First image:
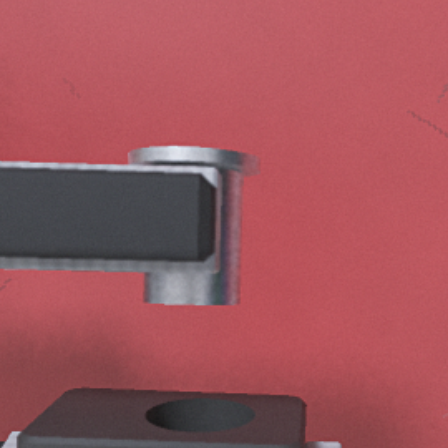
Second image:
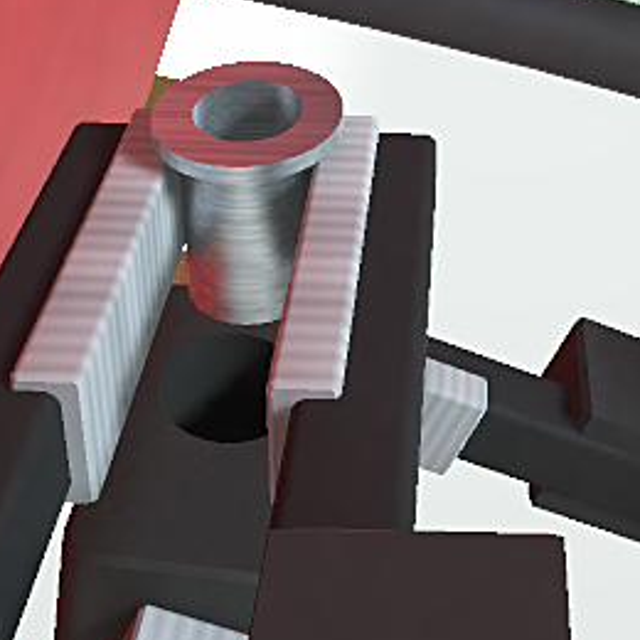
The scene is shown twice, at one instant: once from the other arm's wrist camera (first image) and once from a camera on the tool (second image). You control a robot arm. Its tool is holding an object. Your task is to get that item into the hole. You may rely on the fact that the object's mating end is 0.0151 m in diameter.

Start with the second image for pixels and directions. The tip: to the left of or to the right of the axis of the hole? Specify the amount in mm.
1 mm right
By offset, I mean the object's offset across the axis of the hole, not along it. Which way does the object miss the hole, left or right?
right
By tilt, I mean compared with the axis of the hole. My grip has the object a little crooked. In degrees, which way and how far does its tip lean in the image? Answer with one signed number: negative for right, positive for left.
-9°
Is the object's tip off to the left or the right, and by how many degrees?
The right, 9°
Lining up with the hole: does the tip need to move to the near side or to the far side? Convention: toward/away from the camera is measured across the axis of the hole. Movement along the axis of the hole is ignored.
Far side
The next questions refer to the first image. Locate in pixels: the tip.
(192, 303)
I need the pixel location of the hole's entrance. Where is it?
(200, 414)
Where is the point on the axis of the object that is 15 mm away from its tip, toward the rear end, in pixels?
(194, 208)
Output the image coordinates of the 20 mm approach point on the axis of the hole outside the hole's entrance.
(203, 292)
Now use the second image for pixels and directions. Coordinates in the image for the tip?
(255, 277)
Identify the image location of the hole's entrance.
(231, 385)
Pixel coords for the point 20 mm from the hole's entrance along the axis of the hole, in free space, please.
(250, 256)
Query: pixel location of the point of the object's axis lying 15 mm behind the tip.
(250, 171)
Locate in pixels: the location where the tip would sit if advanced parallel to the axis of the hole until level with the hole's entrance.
(237, 396)
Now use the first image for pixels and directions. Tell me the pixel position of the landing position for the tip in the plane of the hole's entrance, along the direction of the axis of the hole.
(190, 415)
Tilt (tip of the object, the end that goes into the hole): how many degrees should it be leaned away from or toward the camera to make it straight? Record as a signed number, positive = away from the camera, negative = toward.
9°
